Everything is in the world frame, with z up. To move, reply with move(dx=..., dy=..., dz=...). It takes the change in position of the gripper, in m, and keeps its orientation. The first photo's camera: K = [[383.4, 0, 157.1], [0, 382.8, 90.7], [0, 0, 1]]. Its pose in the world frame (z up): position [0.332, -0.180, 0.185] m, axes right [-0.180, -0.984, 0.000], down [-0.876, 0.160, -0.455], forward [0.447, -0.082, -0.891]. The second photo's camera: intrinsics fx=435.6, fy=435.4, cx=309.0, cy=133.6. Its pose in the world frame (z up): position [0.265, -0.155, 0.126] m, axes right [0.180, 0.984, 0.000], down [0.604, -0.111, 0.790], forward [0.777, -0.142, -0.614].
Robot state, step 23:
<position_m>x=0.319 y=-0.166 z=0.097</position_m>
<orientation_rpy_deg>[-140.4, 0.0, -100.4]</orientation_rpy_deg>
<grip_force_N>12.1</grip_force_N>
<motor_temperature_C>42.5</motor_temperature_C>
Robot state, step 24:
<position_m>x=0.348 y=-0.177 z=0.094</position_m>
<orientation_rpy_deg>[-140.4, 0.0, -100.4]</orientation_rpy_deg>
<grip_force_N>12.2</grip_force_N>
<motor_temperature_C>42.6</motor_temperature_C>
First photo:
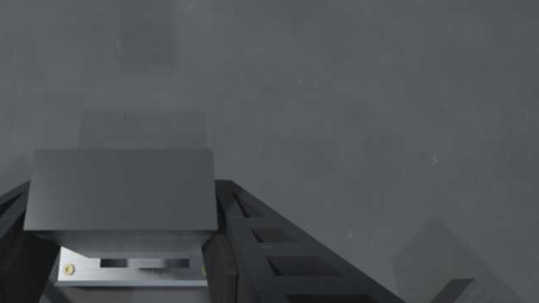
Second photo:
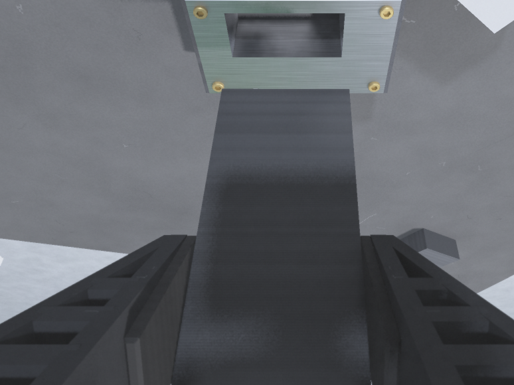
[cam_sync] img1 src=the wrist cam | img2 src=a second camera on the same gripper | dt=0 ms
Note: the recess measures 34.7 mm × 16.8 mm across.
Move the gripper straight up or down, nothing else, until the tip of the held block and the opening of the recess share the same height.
move(dx=0.000, dy=0.000, dz=-0.028)
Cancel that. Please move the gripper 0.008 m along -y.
move(dx=0.000, dy=-0.008, dz=0.000)
